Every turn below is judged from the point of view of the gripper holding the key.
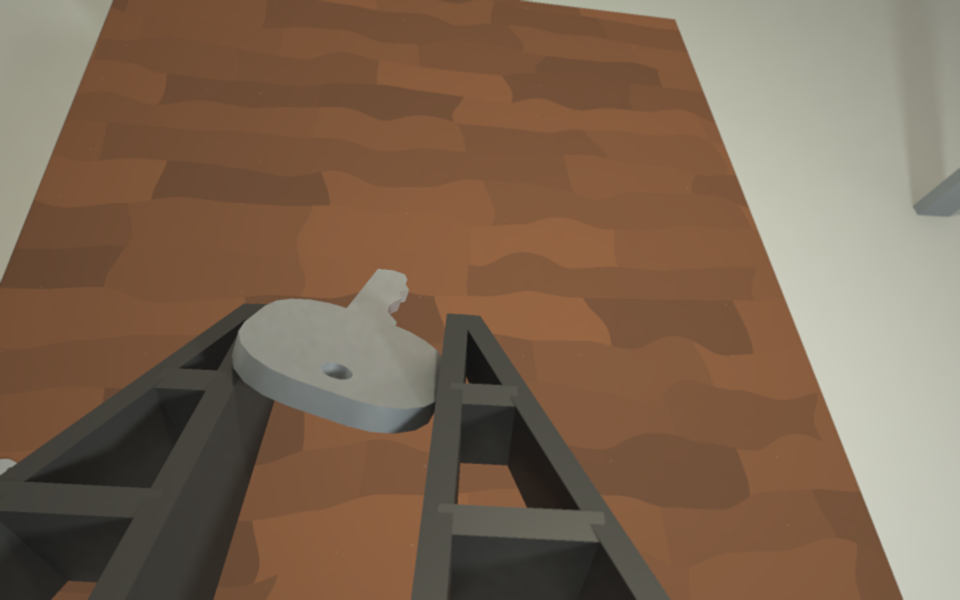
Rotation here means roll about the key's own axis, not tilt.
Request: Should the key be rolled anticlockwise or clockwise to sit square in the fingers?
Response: anticlockwise
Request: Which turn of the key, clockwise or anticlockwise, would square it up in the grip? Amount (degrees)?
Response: anticlockwise, 18 degrees
